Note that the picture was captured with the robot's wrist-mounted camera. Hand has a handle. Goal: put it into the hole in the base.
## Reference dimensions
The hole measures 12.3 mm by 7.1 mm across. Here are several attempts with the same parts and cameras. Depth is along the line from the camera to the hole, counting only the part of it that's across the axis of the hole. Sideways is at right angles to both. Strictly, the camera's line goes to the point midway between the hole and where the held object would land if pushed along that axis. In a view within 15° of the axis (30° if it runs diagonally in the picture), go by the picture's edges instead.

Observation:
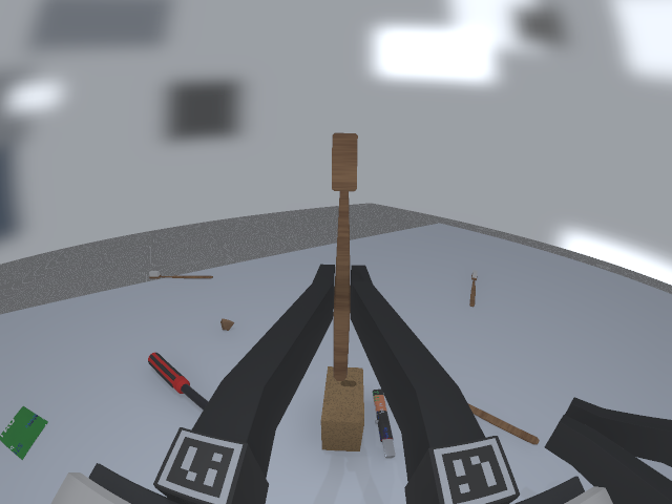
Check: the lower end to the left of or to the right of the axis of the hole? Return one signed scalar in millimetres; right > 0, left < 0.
-6
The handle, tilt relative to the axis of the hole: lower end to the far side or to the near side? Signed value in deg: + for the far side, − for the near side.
3
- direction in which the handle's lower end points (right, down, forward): [-0.01, 0.93, 0.37]

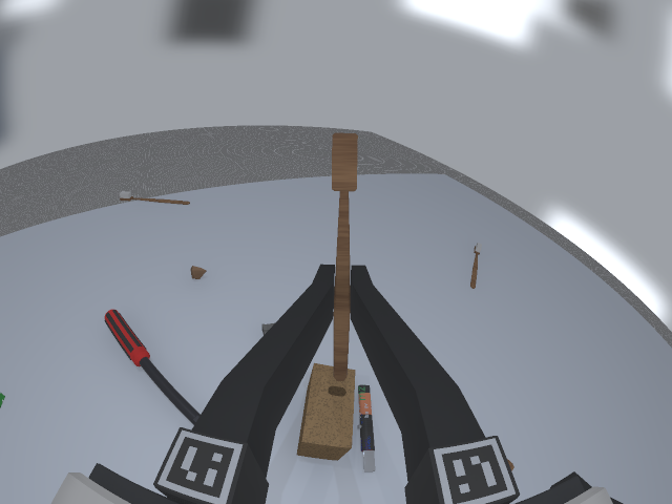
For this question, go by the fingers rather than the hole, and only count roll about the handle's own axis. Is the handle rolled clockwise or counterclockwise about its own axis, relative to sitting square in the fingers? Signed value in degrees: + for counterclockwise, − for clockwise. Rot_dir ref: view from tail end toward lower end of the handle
0
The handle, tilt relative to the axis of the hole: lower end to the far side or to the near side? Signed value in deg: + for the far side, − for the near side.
-9
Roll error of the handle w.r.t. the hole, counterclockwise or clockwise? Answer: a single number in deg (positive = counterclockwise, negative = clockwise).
1
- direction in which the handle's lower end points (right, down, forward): [-0.01, 0.93, 0.37]

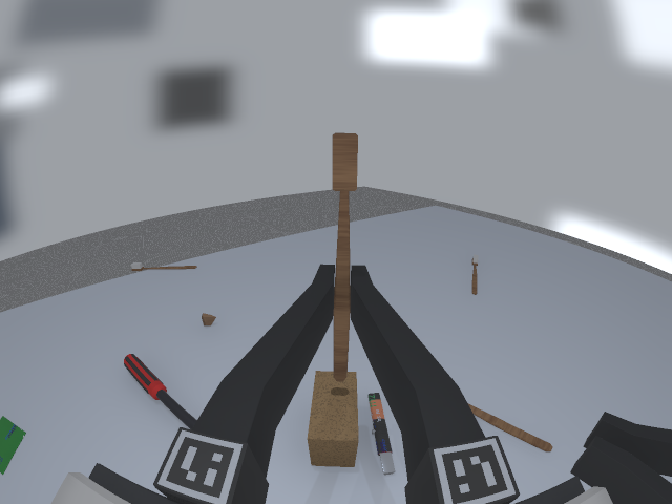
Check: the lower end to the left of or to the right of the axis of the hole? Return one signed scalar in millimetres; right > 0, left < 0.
0
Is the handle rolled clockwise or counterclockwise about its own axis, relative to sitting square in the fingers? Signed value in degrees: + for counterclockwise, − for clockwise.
0
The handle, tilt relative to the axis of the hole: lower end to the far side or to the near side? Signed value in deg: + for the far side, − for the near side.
0
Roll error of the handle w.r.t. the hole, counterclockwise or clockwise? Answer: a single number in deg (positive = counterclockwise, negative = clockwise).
0
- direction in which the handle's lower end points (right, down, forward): [-0.01, 0.93, 0.36]

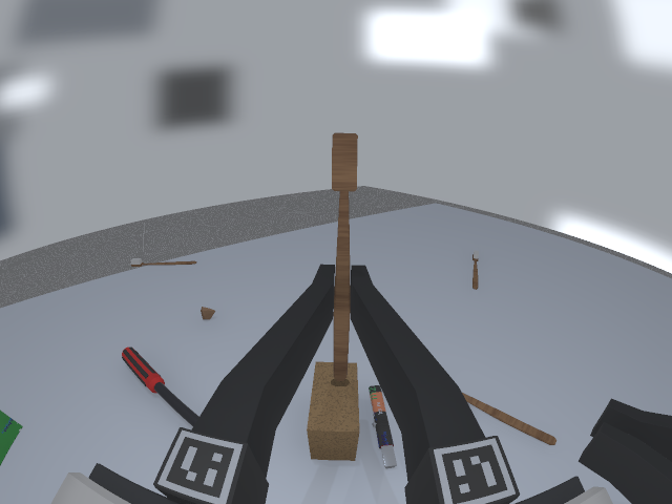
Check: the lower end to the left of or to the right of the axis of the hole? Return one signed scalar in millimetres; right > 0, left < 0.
0
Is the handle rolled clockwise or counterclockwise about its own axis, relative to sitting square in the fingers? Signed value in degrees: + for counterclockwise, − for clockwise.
0
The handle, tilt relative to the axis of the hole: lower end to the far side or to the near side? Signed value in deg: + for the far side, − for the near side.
0
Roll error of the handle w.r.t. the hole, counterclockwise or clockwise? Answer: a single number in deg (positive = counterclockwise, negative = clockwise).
0
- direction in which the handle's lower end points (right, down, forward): [-0.01, 0.93, 0.37]

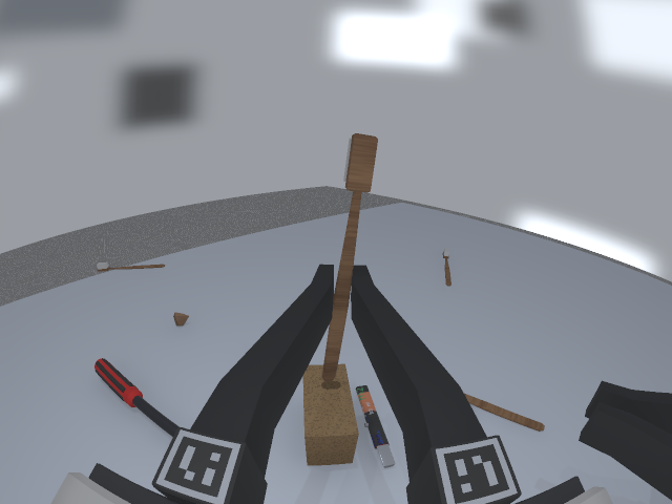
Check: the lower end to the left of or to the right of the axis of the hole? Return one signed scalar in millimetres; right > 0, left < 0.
-2
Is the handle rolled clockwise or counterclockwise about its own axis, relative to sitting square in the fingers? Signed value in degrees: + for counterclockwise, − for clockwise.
13
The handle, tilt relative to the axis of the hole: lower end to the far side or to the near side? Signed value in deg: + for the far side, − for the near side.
-1
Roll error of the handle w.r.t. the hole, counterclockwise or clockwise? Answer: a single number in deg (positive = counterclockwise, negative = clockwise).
5
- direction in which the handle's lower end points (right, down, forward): [-0.12, 0.93, 0.35]
